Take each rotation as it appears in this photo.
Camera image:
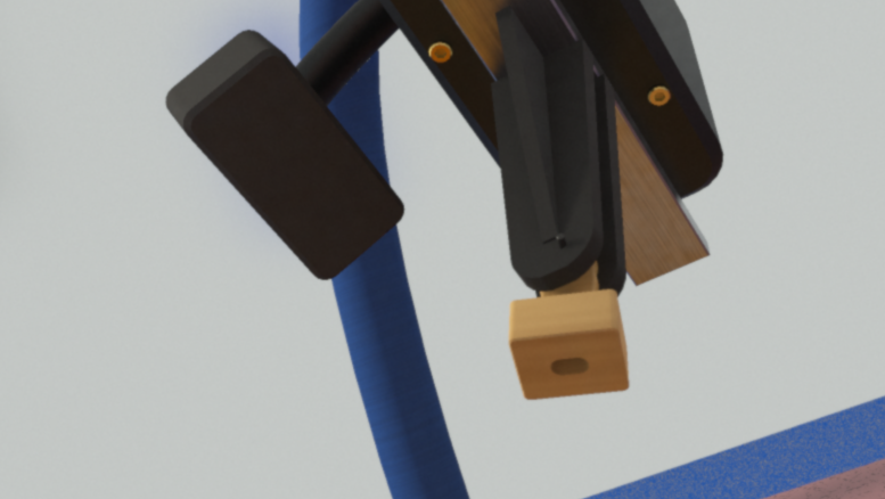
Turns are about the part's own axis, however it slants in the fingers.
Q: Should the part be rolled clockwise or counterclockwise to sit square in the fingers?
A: counterclockwise
